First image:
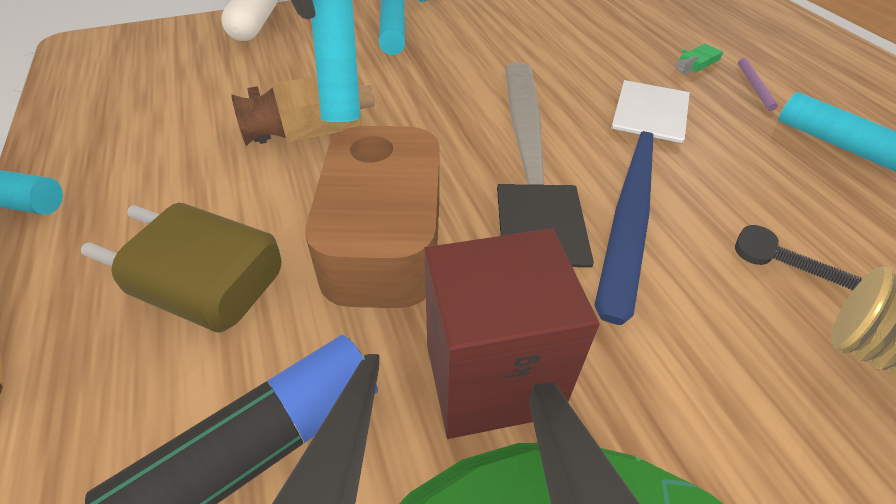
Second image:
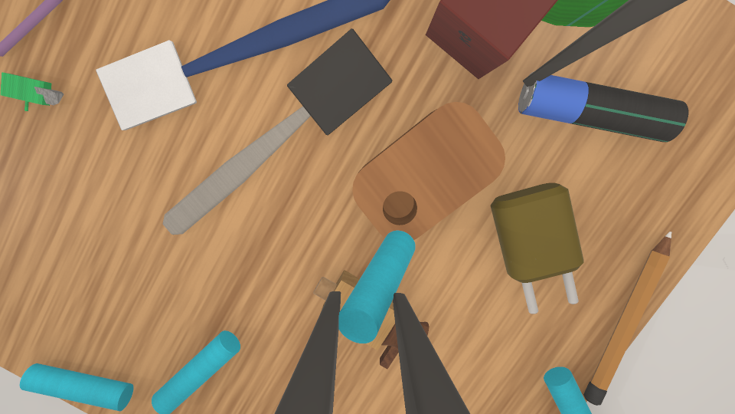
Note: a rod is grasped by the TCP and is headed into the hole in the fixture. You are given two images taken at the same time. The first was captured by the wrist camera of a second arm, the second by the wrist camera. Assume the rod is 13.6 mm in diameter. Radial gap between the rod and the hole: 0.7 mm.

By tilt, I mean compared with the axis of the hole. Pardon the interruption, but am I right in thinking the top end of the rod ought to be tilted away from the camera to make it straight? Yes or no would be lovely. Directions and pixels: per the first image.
No
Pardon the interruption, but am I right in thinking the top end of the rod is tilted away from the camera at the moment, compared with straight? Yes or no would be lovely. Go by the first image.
Yes
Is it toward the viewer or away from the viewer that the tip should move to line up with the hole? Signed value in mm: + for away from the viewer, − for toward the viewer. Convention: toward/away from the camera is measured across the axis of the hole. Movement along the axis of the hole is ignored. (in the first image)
-11
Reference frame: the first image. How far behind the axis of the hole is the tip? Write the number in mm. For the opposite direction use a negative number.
11
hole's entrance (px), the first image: [371, 148]
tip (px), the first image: [340, 118]
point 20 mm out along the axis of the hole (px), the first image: [365, 98]
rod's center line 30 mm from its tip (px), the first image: [333, 25]
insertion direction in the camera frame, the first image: [-0.01, 0.68, 0.74]
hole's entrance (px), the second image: [399, 208]
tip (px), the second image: [399, 244]
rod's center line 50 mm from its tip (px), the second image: [359, 320]
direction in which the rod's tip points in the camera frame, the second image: [0.34, -0.40, 0.85]
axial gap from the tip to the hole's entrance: 6 mm
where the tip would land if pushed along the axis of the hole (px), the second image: [399, 241]
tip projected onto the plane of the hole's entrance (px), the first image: [343, 132]
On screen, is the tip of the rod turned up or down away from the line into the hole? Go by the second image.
up
